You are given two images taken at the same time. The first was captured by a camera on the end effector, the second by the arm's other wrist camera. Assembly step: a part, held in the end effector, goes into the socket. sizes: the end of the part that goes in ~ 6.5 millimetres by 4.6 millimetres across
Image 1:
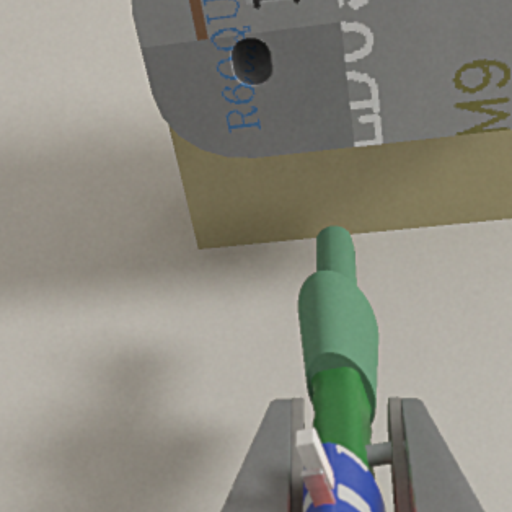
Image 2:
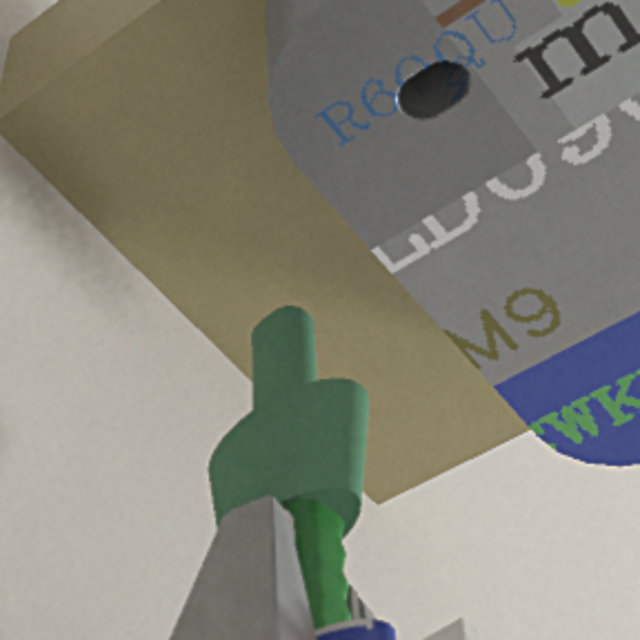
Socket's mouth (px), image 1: (251, 62)
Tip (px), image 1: (335, 243)
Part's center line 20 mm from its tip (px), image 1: (339, 352)
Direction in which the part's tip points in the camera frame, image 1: [0.06, -0.66, 0.74]
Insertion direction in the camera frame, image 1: [0.06, -0.66, 0.75]
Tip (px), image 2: (282, 328)
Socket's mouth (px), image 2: (433, 91)
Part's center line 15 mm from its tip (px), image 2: (286, 437)
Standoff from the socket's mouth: 9.4 mm
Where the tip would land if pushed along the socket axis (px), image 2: (280, 268)
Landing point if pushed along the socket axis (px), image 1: (333, 200)

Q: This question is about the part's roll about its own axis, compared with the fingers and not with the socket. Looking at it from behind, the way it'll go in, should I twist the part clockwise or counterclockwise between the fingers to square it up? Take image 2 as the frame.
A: clockwise

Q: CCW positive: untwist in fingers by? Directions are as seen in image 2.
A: -14°

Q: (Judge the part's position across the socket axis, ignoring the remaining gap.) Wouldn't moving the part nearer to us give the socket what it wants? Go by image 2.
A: Yes

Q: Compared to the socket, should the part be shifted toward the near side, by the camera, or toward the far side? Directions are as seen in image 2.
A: Toward the near side, 18.2 mm.

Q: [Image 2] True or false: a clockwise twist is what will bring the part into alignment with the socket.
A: True

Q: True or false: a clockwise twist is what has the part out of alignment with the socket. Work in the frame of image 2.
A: False

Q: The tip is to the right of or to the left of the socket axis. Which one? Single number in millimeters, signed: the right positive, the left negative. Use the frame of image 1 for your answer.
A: 10.8

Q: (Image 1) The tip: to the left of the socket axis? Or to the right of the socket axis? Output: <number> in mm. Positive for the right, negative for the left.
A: 10.8
